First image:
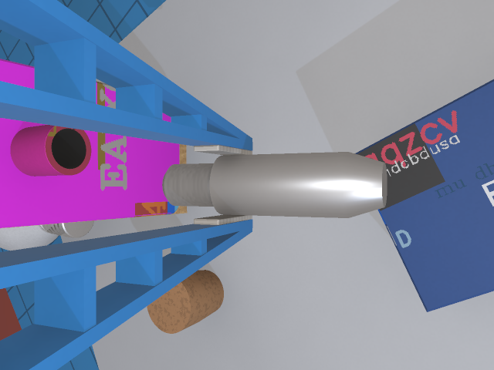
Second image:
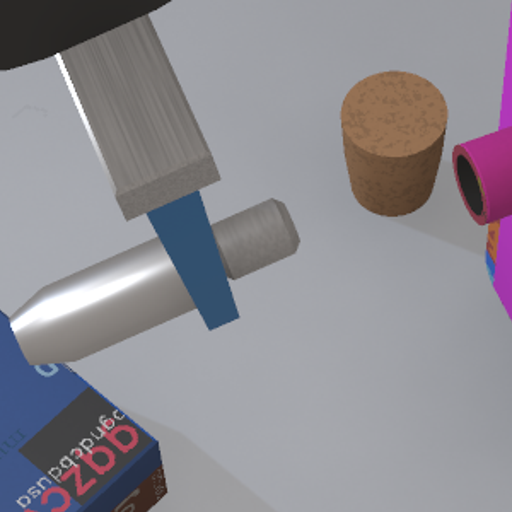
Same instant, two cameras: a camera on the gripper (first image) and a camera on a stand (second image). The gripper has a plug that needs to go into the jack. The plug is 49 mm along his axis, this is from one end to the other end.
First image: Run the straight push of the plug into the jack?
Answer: Not yet. Swing the plug's rear end 9° towards the camera, pivoting on its tip. Shift the plug 10.1 mm up in the image and 6.8 mm towards the camera. Then guide it straight in.
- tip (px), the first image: (170, 184)
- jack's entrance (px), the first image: (69, 148)
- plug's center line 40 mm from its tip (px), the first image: (338, 184)
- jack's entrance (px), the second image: (469, 185)
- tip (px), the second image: (291, 222)
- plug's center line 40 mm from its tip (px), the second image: (69, 319)
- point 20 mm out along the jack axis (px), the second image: (354, 225)
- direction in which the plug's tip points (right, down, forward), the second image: [0.92, -0.40, -0.03]
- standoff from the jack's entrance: 27.2 mm
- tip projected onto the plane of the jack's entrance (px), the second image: (443, 168)
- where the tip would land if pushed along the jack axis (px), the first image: (93, 186)
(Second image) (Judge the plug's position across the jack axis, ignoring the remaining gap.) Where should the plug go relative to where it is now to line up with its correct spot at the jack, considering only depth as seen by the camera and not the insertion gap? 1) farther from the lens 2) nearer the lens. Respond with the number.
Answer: 2
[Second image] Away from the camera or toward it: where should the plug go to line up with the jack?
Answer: Toward it
